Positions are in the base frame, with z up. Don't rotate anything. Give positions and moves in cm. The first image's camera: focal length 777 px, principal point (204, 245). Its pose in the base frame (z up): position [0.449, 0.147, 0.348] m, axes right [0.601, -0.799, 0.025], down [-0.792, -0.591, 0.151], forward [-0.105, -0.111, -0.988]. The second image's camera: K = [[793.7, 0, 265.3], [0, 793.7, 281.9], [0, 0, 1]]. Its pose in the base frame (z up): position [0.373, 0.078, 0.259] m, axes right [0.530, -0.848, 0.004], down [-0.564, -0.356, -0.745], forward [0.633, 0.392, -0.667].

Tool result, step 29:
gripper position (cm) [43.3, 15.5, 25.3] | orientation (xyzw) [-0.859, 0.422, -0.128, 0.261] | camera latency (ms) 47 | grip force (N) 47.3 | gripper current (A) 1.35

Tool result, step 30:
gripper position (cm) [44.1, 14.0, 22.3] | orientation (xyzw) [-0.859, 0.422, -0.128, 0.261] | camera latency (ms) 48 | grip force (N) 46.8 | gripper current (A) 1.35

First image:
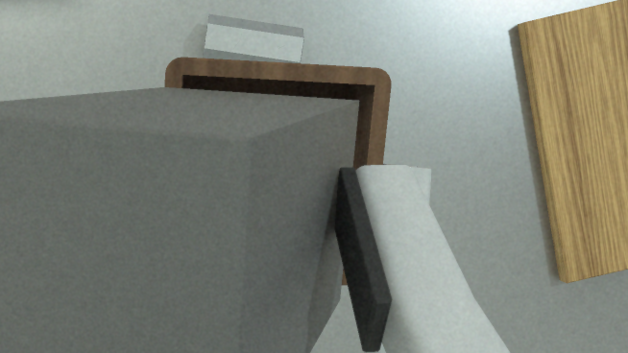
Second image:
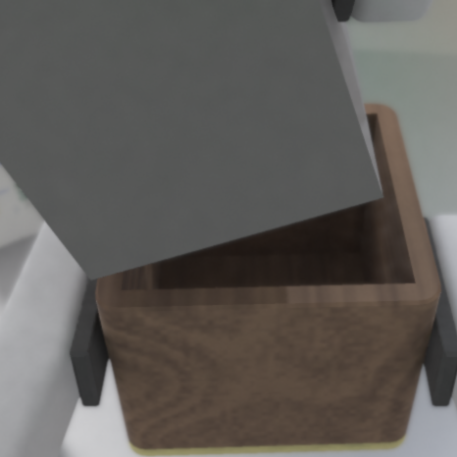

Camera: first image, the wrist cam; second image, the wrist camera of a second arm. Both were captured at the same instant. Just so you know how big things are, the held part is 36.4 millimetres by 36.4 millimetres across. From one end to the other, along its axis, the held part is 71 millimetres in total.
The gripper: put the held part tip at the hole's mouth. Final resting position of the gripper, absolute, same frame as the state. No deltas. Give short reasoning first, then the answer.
Now at [44.1, 14.0, 22.3]
Move by [0.5, -0.2, -0.9]
x: 44.1 + 0.5 = 44.6
y: 14.0 - 0.2 = 13.8
z: 22.3 - 0.9 = 21.4
So: [44.6, 13.8, 21.4]
